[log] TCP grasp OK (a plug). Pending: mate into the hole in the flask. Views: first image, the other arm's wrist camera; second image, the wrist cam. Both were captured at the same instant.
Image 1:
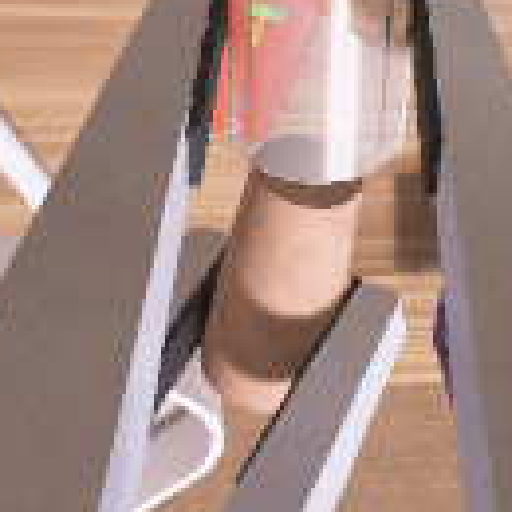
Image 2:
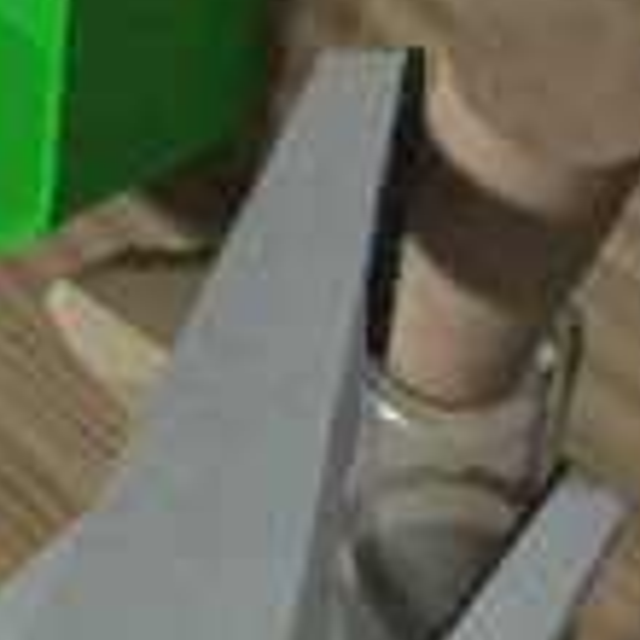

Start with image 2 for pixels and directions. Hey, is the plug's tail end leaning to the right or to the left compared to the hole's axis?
right
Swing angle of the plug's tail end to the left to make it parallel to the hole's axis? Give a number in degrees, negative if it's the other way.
11
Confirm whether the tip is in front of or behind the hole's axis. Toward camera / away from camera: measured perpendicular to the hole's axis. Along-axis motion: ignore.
in front
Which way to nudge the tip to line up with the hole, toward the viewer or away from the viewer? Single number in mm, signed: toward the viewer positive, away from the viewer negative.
-2.4
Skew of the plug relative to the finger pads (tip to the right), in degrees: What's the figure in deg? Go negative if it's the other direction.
-13
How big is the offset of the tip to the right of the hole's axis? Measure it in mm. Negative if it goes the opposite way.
-0.7
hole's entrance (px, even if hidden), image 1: (315, 134)
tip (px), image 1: (309, 170)
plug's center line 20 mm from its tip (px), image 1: (278, 295)
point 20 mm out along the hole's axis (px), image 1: (310, 274)
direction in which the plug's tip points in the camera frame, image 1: [0.22, -0.80, -0.56]
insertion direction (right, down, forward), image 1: [0.06, -0.87, -0.50]
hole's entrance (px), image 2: (463, 330)
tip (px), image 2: (454, 332)
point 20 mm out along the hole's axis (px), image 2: (475, 175)
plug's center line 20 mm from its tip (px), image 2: (518, 179)
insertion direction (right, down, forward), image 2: [-0.12, 0.60, 0.79]
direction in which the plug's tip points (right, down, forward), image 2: [-0.30, 0.58, 0.76]
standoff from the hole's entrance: 3.2 mm
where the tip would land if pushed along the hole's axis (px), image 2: (452, 354)
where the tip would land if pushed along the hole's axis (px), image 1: (309, 145)
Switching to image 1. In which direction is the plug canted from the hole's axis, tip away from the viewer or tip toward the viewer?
toward
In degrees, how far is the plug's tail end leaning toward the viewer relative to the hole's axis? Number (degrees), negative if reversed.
-5
